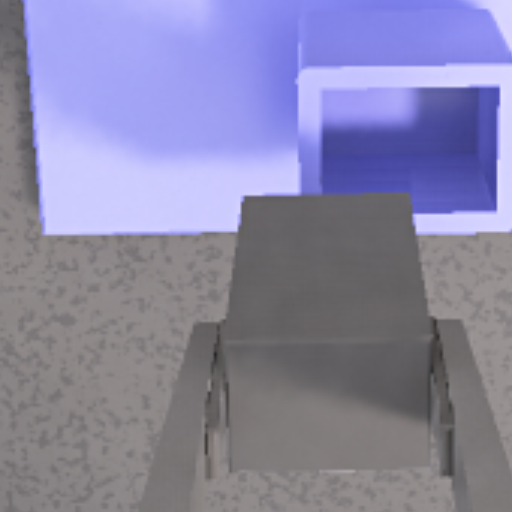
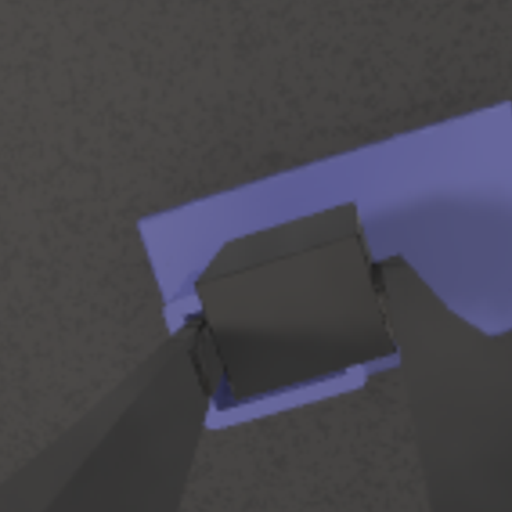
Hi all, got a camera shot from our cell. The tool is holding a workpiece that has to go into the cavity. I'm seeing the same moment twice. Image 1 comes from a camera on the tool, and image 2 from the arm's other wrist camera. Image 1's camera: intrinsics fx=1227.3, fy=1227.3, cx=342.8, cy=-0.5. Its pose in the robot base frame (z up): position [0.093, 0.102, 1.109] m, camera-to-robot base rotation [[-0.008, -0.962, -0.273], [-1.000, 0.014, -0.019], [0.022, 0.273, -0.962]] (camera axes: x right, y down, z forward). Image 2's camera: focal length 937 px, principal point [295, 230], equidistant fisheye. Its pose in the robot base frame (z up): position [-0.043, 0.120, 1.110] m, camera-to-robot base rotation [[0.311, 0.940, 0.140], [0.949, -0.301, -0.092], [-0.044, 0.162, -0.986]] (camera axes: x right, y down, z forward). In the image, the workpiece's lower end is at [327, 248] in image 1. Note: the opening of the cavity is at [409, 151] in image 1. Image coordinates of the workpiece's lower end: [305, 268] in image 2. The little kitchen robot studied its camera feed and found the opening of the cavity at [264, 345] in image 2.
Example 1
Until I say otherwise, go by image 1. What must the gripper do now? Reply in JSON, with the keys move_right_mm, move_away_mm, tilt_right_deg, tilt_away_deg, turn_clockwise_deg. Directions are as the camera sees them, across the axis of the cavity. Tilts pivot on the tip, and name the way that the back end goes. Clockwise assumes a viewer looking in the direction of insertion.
{"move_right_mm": 16.0, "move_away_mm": -14.0, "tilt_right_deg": 0, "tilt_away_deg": -1, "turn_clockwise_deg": 0}
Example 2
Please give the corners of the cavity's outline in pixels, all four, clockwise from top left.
[320, 88], [499, 86], [496, 212], [321, 215]
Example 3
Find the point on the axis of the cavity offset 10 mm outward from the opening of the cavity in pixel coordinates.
[414, 174]
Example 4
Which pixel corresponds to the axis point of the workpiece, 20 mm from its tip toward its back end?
[327, 309]
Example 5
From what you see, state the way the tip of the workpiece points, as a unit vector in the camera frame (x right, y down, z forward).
[-0.02, -0.29, 0.96]
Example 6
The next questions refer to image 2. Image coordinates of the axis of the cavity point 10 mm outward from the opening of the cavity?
[261, 358]
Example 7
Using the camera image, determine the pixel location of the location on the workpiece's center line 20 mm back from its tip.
[301, 287]
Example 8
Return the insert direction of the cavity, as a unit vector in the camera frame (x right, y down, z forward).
[0.04, -0.16, 0.99]
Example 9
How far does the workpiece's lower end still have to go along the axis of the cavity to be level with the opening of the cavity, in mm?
6.4 mm
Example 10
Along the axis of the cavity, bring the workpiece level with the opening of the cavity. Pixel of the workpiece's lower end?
[306, 262]
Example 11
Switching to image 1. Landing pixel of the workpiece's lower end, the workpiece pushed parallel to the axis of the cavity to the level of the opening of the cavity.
[326, 232]
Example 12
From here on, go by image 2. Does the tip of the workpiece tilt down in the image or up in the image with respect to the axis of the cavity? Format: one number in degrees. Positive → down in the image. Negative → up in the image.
1
